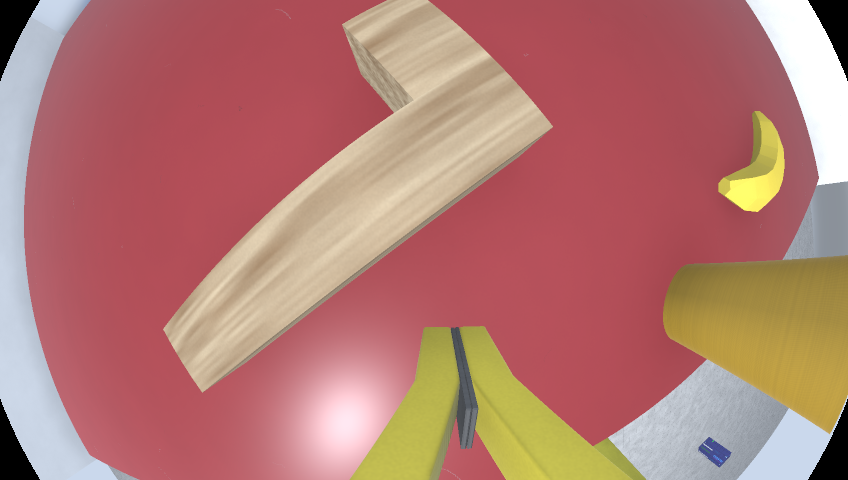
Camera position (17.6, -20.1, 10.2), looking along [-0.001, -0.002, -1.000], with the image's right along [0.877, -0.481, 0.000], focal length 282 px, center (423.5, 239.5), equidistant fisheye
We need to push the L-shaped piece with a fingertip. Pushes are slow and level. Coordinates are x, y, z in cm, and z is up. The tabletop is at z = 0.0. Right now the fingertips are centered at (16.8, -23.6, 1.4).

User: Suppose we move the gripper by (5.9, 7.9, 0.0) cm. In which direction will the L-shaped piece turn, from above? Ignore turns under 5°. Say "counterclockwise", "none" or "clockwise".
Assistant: counterclockwise

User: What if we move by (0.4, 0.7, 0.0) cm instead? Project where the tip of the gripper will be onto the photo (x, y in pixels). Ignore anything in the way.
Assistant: (454, 323)

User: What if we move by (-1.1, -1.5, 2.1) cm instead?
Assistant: (450, 428)
